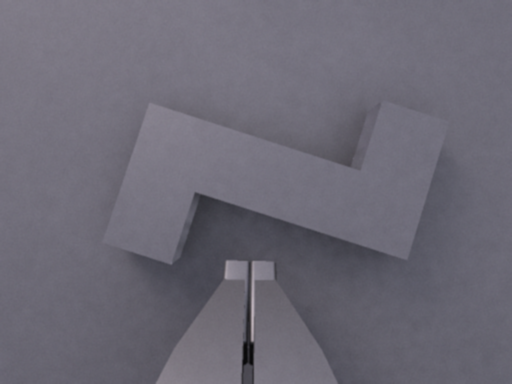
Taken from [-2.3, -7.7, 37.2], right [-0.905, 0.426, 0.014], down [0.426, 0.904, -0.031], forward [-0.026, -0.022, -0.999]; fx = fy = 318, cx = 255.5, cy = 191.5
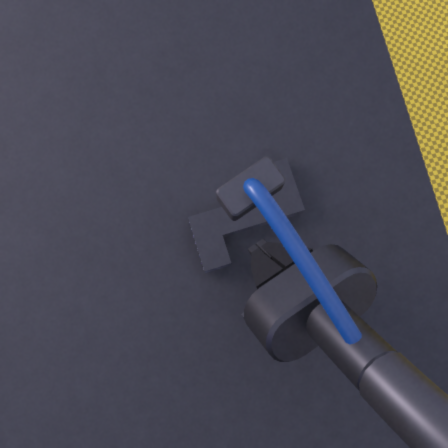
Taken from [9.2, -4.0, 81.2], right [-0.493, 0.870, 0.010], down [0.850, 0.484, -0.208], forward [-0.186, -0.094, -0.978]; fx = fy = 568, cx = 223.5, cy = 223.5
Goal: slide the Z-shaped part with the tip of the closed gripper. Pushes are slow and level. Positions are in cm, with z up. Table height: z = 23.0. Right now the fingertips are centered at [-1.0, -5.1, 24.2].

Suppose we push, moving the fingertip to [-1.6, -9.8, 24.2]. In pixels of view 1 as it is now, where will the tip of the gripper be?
[214, 162]

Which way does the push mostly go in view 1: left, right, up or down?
up

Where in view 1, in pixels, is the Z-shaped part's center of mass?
[276, 182]

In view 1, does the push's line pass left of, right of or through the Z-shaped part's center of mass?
Left of it

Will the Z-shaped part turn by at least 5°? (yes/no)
yes
